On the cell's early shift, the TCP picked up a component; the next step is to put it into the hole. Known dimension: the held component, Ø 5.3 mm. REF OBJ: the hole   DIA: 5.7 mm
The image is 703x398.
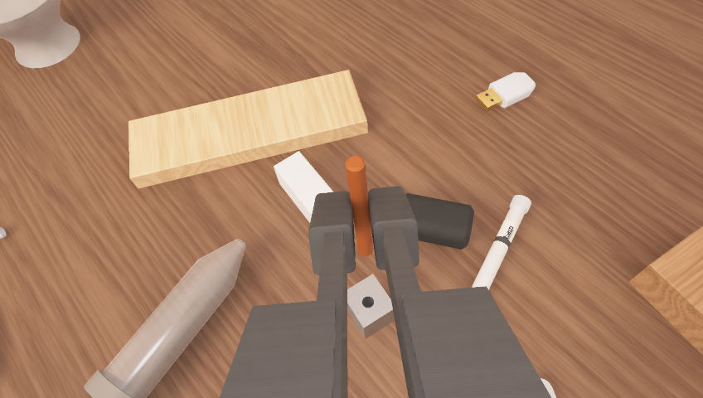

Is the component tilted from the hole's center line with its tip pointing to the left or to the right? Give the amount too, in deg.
right, 0.9°

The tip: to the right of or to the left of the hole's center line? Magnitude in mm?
right, 1.0 mm

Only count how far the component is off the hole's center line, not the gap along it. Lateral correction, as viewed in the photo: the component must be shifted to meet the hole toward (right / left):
Left

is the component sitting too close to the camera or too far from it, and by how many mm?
too close to the camera, 3.8 mm

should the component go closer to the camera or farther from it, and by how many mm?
farther from the camera, 3.8 mm

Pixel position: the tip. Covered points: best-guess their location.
(365, 250)

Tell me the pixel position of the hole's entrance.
(368, 302)

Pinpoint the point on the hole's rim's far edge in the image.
(367, 296)

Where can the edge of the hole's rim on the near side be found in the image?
(368, 307)

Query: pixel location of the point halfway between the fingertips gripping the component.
(360, 209)

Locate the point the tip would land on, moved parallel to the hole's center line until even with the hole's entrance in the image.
(370, 309)

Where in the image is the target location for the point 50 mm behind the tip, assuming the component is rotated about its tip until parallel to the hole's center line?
(359, 171)
